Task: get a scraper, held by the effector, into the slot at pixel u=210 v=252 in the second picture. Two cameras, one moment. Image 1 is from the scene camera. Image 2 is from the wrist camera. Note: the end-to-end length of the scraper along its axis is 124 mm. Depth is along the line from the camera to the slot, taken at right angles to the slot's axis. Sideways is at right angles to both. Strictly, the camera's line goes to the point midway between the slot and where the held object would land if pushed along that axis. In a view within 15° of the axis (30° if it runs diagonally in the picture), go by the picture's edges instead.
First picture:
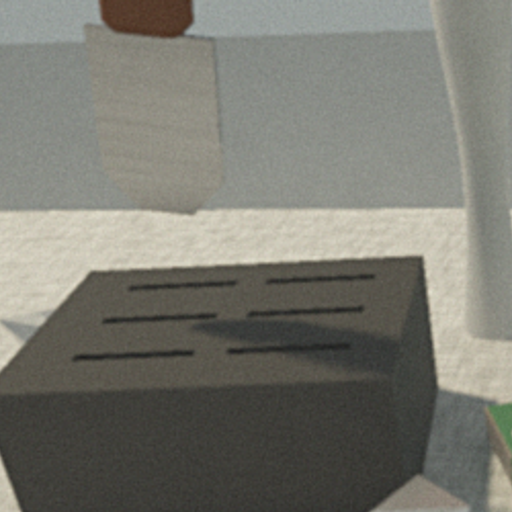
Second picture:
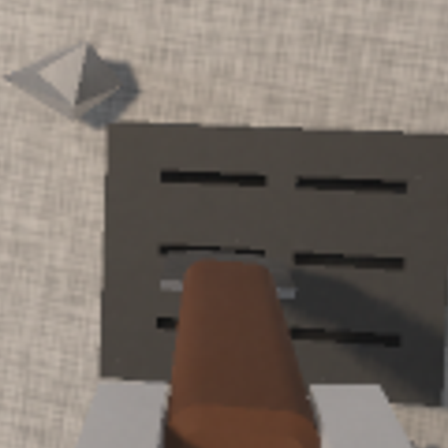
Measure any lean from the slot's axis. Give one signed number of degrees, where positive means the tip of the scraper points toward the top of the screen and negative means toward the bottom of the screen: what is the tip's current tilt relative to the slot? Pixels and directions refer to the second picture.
3

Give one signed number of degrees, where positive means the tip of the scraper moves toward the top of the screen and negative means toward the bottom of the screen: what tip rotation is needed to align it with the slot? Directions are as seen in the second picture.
-3

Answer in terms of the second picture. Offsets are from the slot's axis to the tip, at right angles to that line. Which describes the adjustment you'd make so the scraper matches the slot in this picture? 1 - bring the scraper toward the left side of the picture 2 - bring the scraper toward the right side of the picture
1

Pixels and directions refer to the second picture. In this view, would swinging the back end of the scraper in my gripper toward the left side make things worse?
No

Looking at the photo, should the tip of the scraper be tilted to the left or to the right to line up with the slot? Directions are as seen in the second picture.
To the right.

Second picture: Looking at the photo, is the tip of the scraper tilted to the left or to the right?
To the left.

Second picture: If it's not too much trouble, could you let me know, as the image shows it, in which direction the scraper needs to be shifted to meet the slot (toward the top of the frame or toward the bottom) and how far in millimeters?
Toward the bottom of the frame, 3 mm

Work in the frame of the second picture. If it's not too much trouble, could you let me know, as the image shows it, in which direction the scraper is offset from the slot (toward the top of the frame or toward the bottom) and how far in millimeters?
Toward the top of the frame, 3 mm

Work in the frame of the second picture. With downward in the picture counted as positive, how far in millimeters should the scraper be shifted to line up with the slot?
+3 mm
